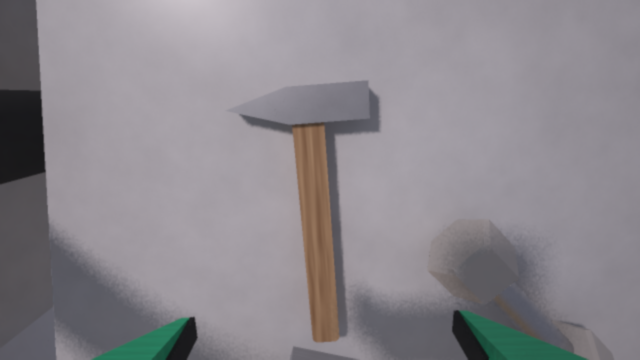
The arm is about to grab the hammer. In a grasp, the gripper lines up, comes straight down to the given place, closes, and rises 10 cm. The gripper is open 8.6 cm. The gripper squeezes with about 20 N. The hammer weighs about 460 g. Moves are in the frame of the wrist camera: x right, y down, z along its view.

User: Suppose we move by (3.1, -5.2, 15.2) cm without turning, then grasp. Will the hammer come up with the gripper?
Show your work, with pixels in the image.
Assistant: Open fingertips: (307, 176) and (414, 173)
Their height above the table: 0.3 cm
Way in: a finger hits the hammer at (306, 186).
Answer: No
